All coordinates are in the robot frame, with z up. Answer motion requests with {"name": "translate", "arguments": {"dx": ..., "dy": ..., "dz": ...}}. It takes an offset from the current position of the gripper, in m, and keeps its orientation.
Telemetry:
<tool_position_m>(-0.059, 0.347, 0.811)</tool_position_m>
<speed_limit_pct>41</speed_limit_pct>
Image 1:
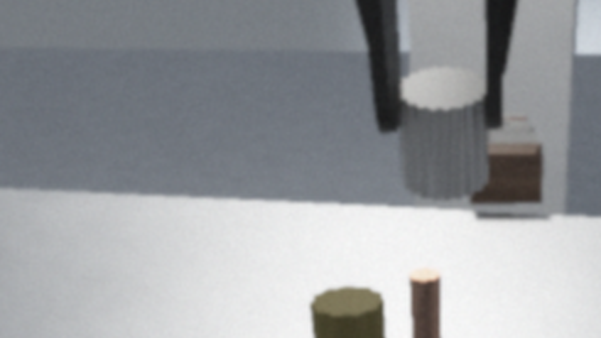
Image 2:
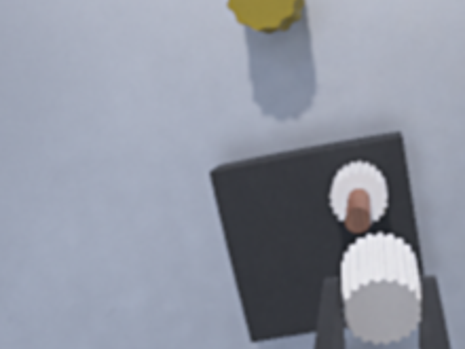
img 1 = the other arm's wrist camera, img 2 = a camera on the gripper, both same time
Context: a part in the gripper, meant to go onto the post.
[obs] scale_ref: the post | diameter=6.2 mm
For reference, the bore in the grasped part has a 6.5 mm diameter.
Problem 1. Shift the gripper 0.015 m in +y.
{"name": "translate", "arguments": {"dx": 0.000, "dy": 0.015, "dz": 0.000}}
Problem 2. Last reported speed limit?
41%
